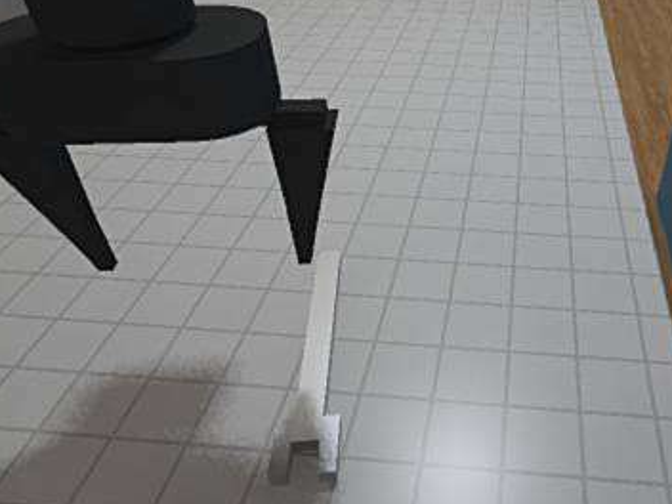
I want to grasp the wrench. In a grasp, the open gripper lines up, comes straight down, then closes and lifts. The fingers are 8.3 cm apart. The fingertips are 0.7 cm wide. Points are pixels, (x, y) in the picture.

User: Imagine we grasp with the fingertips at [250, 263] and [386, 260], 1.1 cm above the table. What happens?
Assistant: The fingers miss it, and close on air.
